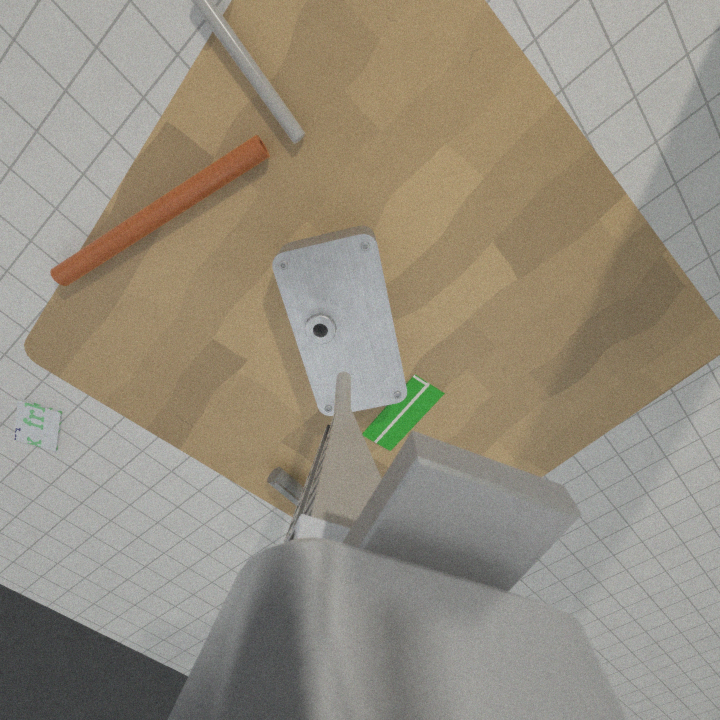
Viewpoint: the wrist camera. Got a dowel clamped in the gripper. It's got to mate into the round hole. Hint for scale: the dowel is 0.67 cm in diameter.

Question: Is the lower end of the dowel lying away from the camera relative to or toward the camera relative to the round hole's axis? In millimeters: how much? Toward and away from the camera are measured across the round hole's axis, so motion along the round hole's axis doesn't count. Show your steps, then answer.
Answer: Leading end at [343, 377], round hole at [320, 330]
Gap along the axis ≈ 24.6 mm
Pushed straight in, it lands at [344, 352]
Its miss has a component of 19.6 px away from the camera
Scale that way ≈ 1.84 px/mm
Offset = 19.6 / 1.84 = 10.7 mm
Answer: Away, 10.7 mm
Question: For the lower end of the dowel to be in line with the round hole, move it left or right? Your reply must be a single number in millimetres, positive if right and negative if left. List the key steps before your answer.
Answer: Leading end at [343, 377], round hole at [320, 330]
Gap along the axis ≈ 24.6 mm
Pushed straight in, it lands at [344, 352]
Its miss has a component of 26.6 px right
Scale that way ≈ 2.03 px/mm
Offset = 26.6 / 2.03 = 13.1 mm
Answer: -13.1
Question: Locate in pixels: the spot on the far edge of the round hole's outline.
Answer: [319, 337]
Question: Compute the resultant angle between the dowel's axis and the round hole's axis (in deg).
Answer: 0°
